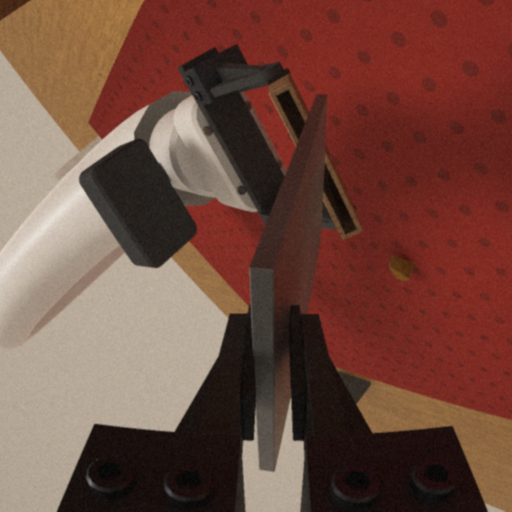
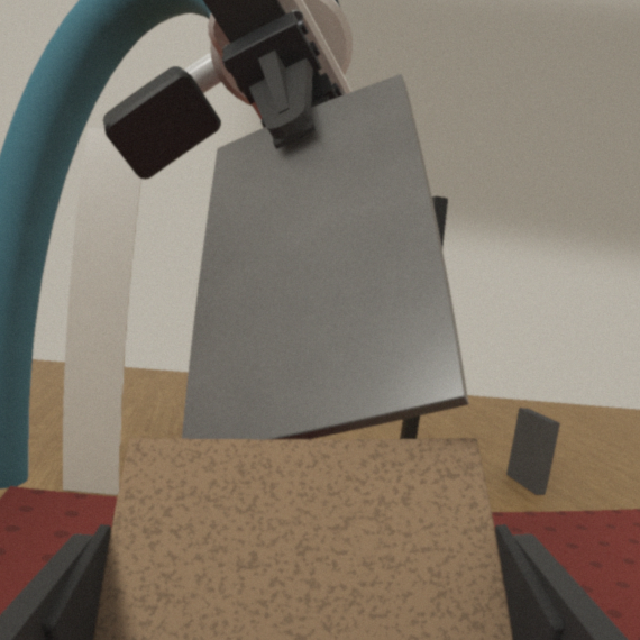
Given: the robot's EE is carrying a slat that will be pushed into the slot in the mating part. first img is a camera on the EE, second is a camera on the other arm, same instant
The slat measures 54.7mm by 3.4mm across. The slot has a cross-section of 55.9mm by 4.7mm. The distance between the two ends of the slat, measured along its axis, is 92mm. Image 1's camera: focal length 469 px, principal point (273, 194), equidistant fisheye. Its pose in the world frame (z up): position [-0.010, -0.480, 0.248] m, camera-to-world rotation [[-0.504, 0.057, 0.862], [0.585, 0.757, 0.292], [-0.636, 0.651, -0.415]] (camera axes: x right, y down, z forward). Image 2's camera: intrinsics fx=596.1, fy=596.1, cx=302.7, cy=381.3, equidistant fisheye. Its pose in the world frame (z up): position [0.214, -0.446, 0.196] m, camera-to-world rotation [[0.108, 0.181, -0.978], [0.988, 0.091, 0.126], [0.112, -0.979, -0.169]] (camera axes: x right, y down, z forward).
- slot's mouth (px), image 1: (319, 166)
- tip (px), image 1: (319, 173)
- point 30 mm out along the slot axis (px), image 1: (328, 200)
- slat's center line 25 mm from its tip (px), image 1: (310, 209)
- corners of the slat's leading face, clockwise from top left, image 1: (316, 93), (327, 94), (320, 243), (311, 242)
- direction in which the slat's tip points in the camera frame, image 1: [0.18, -0.45, 0.87]
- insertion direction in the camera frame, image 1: [0.00, -0.38, 0.93]
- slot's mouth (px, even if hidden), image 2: (303, 451)
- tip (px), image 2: (311, 435)
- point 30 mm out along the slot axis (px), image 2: (303, 329)
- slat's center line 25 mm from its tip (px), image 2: (310, 316)
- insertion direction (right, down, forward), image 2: [0.00, 0.75, -0.66]
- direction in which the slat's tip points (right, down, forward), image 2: [0.00, 0.87, -0.49]
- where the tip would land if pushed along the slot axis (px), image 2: (311, 448)
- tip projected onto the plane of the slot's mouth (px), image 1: (318, 171)
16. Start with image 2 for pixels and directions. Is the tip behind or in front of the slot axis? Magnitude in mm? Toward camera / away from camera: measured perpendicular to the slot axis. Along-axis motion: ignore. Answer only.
in front, 0.9 mm
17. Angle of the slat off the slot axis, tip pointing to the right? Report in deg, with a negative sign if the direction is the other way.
0
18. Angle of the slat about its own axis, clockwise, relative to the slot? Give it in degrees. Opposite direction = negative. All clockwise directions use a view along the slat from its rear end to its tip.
27
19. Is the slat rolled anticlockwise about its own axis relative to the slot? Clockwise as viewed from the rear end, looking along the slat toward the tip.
no
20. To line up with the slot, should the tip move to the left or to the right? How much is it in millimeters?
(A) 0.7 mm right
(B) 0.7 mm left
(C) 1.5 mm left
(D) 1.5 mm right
C
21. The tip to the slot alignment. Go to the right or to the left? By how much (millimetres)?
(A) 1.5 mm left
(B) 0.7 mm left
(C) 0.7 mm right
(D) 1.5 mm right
A
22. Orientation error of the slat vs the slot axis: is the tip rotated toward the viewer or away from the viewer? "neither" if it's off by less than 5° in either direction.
away
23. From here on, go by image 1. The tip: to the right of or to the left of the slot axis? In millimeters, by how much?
left, 0.7 mm
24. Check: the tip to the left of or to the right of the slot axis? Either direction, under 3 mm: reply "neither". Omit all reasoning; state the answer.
neither
